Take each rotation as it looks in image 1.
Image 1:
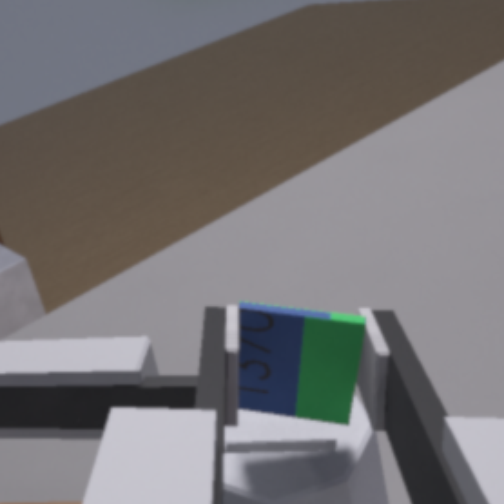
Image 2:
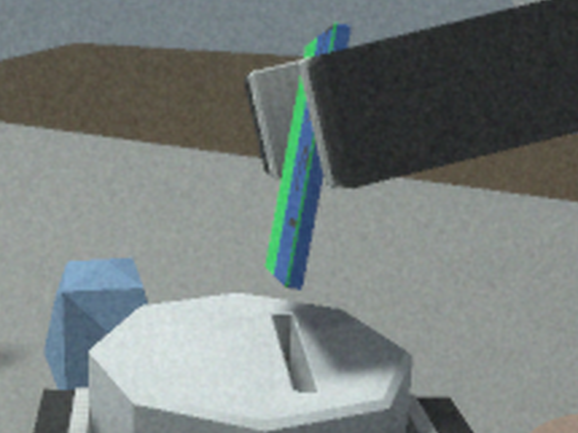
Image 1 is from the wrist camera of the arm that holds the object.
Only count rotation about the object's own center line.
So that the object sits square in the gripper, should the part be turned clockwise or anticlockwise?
Anticlockwise

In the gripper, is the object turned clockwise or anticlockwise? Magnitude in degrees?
8° clockwise
